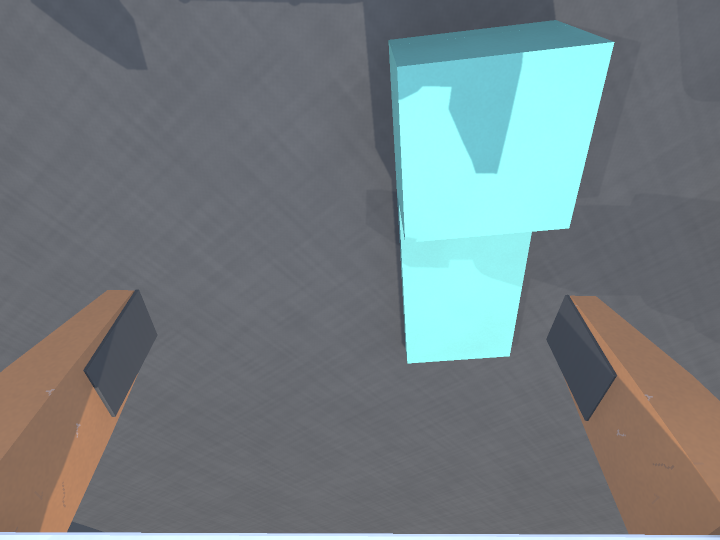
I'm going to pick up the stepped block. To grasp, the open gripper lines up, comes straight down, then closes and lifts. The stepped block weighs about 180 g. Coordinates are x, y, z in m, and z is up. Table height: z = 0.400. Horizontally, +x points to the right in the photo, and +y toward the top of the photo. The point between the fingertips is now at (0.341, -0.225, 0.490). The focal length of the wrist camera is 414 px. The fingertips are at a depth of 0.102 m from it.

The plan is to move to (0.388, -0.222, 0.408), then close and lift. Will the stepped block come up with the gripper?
Yes

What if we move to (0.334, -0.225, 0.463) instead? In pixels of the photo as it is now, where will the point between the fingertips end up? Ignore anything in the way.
(330, 252)

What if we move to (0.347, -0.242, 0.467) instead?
(373, 303)
